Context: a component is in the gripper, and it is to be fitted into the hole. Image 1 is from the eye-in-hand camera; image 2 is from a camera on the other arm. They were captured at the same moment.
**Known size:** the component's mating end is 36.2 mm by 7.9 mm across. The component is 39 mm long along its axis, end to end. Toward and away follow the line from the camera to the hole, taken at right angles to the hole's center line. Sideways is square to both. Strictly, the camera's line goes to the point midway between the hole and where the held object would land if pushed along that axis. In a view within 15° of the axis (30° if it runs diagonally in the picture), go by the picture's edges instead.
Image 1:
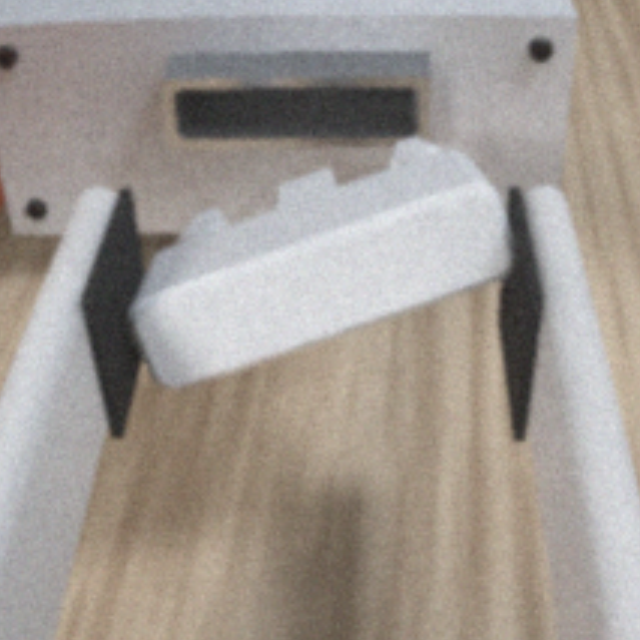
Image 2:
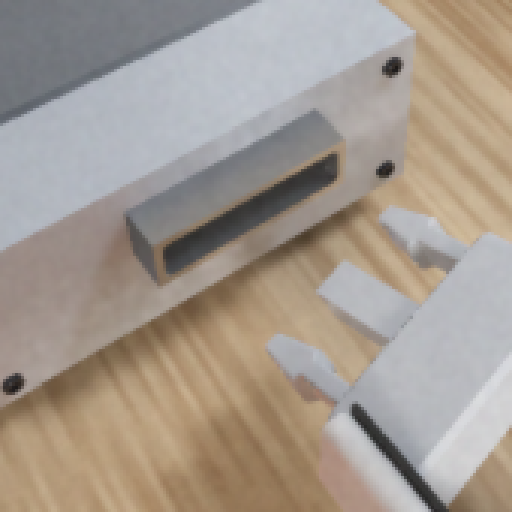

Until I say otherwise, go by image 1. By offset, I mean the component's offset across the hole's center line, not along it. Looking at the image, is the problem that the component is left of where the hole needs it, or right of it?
It's right of it.
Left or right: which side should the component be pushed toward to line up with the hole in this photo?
left
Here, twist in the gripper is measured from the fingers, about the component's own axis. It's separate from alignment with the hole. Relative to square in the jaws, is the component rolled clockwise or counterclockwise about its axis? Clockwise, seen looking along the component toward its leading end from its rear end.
counterclockwise
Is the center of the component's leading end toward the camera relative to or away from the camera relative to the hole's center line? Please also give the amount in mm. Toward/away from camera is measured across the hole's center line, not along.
away, 2.7 mm
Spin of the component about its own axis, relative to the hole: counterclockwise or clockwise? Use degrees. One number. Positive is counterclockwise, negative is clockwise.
+18
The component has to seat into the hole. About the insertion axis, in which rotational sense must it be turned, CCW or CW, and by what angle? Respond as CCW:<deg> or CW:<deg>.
CW:18
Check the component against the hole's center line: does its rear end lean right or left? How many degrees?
right, 2 degrees
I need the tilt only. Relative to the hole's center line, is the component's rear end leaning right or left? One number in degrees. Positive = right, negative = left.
+2
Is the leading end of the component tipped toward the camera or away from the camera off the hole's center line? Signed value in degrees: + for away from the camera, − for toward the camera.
+20
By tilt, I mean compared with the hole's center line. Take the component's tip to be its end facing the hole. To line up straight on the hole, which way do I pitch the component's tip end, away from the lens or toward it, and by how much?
Toward the lens, 20°
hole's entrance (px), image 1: (296, 113)
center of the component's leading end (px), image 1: (314, 202)
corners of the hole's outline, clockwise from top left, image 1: (172, 89), (420, 87), (418, 138), (177, 140)
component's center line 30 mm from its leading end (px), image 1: (319, 266)
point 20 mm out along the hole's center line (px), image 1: (286, 183)
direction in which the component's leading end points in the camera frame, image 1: [-0.08, -0.29, 0.95]
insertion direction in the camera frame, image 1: [0.00, -0.59, 0.81]
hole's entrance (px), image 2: (254, 212)
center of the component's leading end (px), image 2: (338, 287)
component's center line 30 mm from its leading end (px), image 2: (466, 369)
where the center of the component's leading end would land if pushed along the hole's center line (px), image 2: (272, 213)
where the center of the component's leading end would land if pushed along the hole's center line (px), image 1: (321, 131)
